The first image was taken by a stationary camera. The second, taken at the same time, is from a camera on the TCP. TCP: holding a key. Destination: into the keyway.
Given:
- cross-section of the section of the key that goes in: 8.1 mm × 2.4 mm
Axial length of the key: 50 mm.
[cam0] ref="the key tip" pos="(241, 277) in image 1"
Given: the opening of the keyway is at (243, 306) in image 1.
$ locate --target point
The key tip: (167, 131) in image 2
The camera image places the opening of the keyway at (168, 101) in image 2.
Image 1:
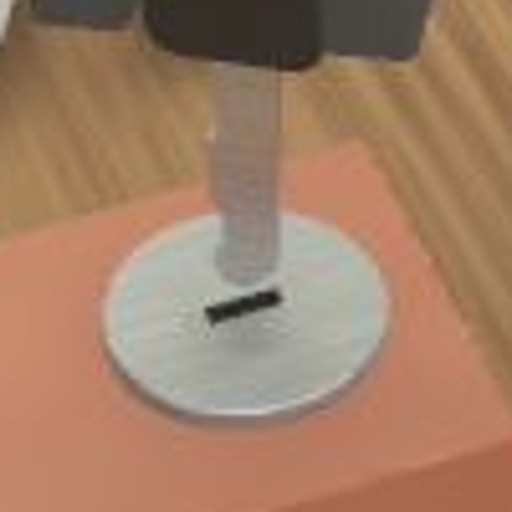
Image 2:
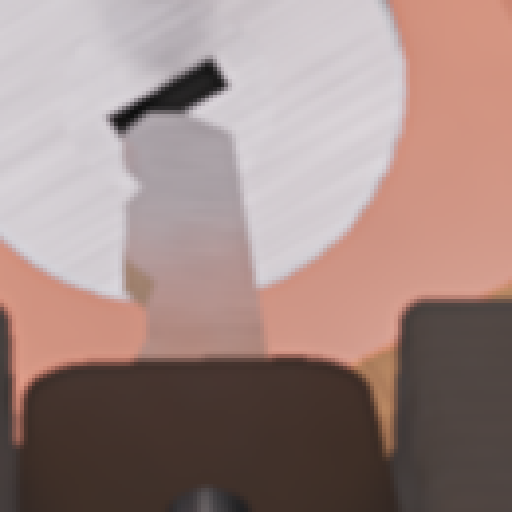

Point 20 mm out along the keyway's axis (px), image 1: (231, 170)
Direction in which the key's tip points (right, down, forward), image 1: [0.01, 0.66, 0.75]
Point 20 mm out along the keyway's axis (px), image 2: (164, 245)
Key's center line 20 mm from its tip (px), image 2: (182, 280)
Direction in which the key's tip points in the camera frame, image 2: [-0.06, -0.55, 0.83]
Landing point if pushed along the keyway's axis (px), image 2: (168, 102)
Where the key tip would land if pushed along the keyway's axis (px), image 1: (244, 306)
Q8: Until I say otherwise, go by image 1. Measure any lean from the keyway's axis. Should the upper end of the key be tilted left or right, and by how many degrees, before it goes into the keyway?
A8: Left, 3 degrees
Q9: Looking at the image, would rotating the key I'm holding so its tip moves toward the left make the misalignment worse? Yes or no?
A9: Yes
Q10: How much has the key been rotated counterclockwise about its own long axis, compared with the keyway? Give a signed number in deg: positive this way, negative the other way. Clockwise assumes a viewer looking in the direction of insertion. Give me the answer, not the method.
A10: -32
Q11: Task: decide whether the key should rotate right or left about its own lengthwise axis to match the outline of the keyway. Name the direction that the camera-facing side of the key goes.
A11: Right
